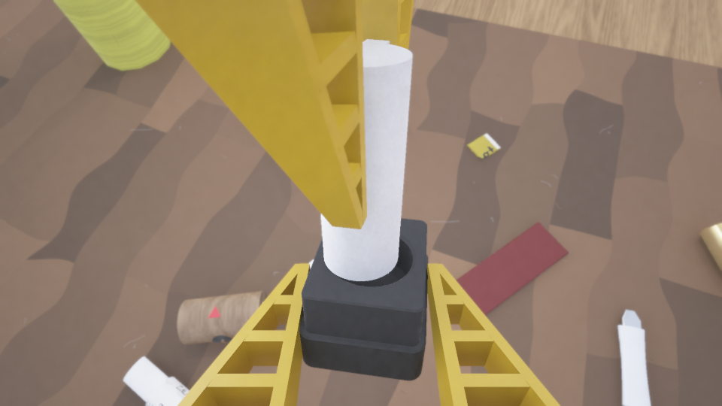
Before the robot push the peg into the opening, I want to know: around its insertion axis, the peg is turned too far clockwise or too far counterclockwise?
Too far clockwise
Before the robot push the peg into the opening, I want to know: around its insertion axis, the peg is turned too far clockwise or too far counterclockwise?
Too far clockwise
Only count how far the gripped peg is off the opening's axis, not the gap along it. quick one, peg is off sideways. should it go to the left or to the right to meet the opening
to the right
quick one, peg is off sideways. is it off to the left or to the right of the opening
to the left
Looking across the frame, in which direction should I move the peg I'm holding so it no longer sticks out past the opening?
To the right.
